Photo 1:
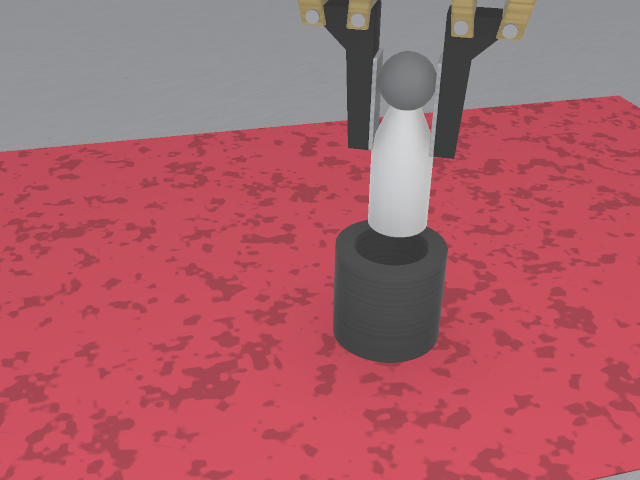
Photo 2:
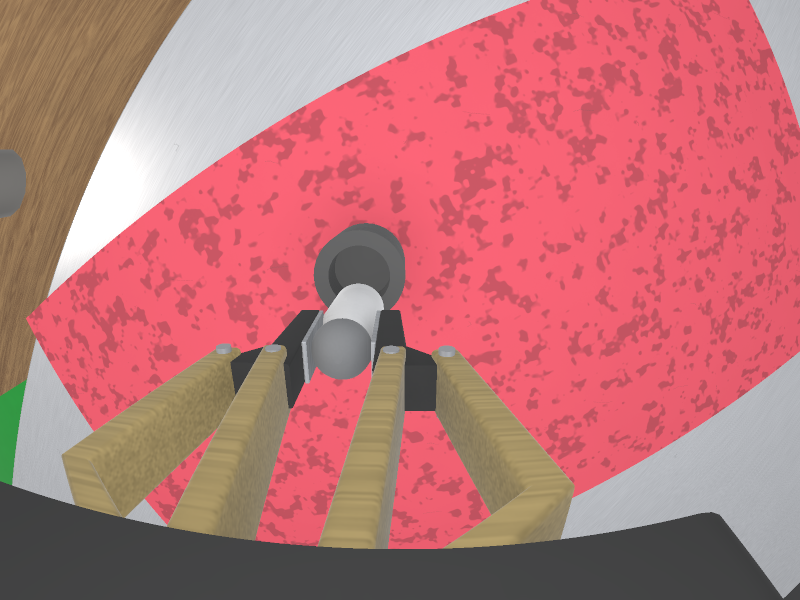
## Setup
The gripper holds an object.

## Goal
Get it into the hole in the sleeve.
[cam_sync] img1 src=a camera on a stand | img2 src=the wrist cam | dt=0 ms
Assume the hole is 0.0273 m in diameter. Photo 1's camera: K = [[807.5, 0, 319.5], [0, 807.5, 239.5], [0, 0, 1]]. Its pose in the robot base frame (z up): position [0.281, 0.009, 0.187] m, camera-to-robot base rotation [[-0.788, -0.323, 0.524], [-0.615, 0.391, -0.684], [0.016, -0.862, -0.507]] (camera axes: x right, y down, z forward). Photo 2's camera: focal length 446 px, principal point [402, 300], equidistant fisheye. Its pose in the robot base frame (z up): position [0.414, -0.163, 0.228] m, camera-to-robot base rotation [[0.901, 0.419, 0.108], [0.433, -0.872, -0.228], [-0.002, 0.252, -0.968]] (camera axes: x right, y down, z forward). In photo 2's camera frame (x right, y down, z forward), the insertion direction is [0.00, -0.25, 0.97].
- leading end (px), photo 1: [397, 222]
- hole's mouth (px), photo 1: [391, 245]
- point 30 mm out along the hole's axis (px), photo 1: [396, 170]
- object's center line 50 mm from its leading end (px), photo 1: [406, 97]
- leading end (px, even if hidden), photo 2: [359, 307]
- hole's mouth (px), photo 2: [359, 276]
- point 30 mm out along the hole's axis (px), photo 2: [351, 292]
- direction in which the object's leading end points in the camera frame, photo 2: [0.00, -0.22, 0.98]
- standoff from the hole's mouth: 2 mm
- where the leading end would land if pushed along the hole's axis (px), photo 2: [359, 306]
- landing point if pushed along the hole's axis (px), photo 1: [396, 227]

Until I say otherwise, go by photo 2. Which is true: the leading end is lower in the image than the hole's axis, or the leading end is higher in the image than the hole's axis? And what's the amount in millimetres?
lower, 14 mm

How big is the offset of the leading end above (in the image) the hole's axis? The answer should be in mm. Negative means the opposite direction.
-14

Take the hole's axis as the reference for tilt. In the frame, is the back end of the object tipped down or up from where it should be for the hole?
up

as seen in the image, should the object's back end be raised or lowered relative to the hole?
it should be lowered.
